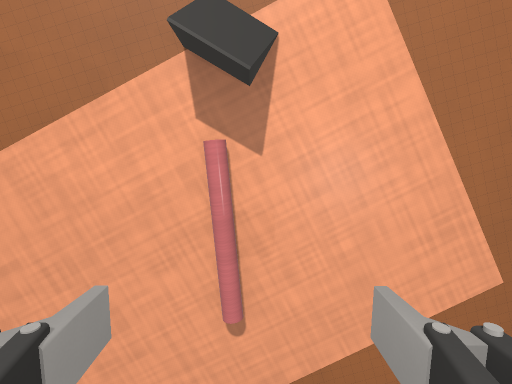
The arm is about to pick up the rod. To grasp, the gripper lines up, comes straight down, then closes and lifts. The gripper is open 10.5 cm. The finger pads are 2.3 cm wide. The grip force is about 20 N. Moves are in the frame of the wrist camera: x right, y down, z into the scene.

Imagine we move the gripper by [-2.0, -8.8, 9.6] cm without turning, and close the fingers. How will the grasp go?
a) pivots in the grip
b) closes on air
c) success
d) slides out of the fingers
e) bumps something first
c

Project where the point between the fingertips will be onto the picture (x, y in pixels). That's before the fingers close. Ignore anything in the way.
[221, 137]

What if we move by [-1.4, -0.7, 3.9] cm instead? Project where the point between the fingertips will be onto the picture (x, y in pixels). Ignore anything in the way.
[218, 269]
